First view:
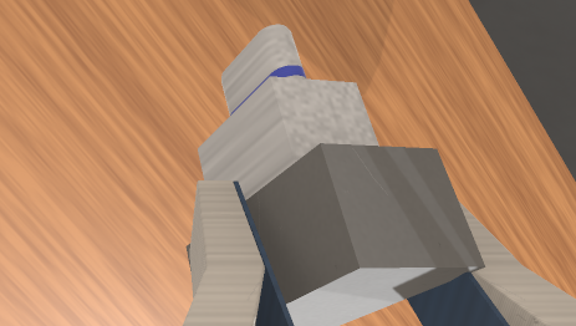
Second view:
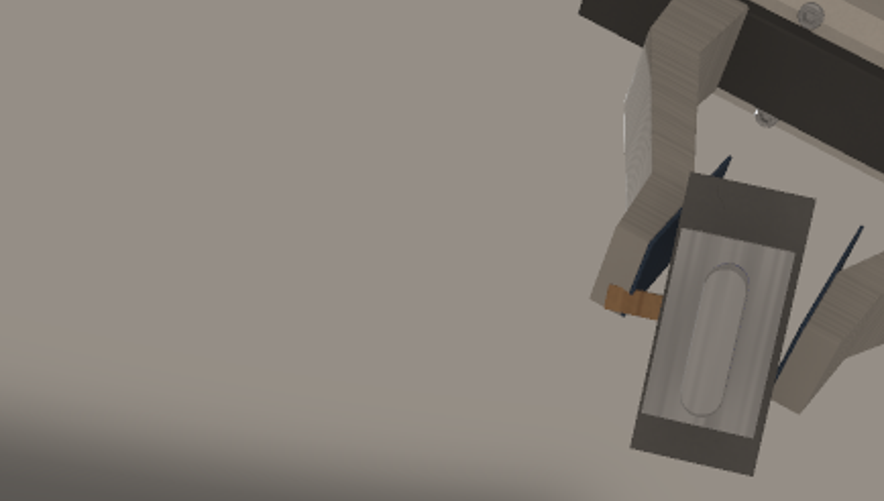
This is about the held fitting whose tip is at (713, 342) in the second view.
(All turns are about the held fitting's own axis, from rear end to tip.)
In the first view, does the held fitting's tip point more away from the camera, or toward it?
Away

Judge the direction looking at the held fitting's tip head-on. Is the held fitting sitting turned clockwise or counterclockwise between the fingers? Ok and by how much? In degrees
Counterclockwise, 15.7°

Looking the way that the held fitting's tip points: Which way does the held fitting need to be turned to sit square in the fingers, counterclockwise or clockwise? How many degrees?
Counterclockwise, 15.7°

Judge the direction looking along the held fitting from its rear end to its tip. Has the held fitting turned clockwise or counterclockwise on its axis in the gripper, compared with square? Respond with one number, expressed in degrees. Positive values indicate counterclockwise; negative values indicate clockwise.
-15.7
